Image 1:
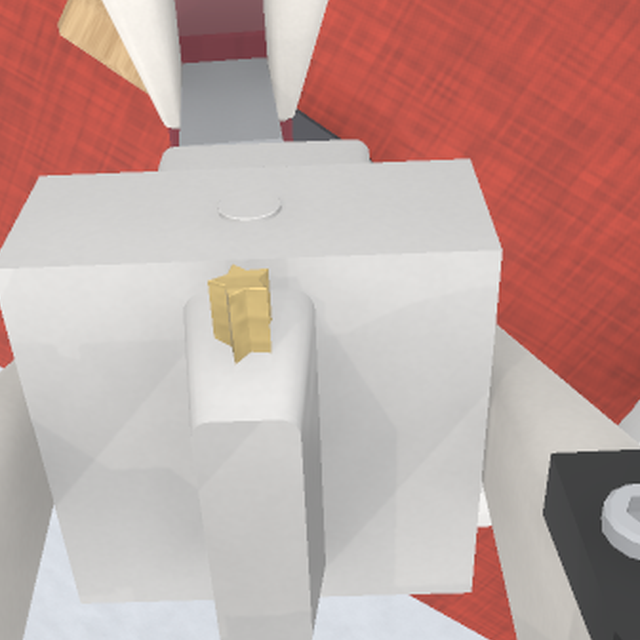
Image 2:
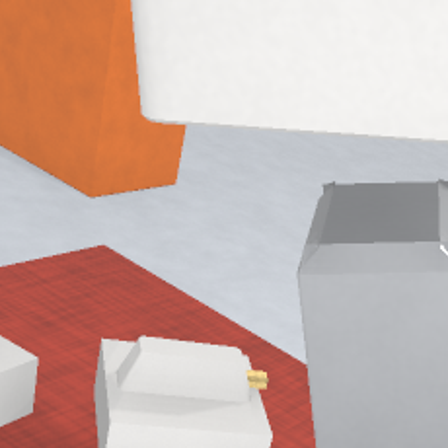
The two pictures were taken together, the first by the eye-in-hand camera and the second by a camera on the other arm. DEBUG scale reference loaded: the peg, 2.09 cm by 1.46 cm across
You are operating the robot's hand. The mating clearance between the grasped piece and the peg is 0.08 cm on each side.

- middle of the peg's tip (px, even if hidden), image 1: (237, 216)
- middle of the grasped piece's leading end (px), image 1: (272, 254)
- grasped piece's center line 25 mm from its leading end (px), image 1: (266, 367)
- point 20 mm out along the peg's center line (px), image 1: (243, 288)
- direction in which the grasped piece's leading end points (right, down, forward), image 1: [0.00, -0.57, 0.82]
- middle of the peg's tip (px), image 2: (383, 210)
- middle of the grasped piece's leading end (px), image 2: (330, 89)
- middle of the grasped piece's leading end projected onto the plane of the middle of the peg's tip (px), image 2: (339, 209)
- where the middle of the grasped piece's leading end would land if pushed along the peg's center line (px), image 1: (267, 217)
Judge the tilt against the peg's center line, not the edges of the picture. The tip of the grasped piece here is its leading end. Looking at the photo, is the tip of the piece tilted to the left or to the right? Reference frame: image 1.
To the right.
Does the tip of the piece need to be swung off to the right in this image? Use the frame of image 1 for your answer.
No.
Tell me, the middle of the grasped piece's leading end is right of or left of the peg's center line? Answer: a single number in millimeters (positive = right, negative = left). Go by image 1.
4.2
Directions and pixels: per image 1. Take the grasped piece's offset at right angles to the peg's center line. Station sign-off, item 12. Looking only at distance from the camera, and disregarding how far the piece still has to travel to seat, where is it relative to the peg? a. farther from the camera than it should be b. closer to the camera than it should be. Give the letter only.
a
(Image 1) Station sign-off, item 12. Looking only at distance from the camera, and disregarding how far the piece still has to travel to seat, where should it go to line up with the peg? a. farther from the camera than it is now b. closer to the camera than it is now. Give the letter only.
b
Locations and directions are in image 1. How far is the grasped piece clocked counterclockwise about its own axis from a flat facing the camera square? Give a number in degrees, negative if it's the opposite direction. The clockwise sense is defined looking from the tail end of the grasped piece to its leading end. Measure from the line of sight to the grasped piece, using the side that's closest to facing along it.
6
